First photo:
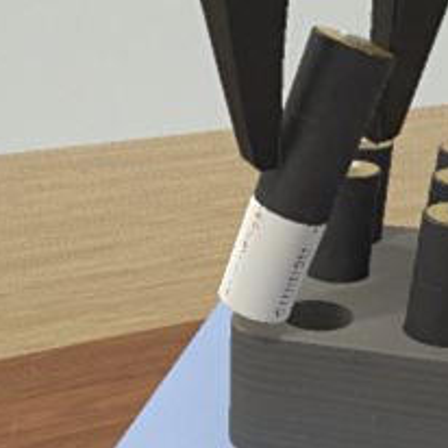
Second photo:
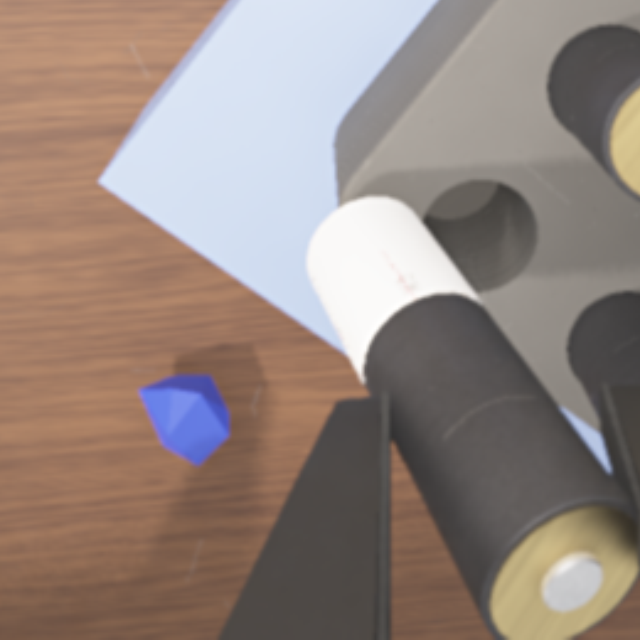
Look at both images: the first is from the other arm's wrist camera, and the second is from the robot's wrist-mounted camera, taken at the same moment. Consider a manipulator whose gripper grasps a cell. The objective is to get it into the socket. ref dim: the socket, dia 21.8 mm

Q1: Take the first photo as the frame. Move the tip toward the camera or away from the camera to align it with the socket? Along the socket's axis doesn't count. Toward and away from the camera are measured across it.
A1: away

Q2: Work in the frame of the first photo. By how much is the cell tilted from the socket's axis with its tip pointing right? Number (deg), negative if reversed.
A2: -18
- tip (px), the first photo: (253, 303)
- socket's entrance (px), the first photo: (317, 315)
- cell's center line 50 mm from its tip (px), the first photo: (321, 128)
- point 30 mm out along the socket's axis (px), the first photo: (326, 214)
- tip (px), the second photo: (366, 251)
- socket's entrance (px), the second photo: (478, 236)
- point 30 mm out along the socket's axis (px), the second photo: (511, 313)
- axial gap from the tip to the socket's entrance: 6.8 mm
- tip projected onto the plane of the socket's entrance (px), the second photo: (364, 235)
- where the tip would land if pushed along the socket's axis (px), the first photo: (252, 325)

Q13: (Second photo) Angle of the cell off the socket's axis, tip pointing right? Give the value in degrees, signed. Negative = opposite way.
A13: -13

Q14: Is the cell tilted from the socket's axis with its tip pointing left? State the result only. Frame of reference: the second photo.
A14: yes
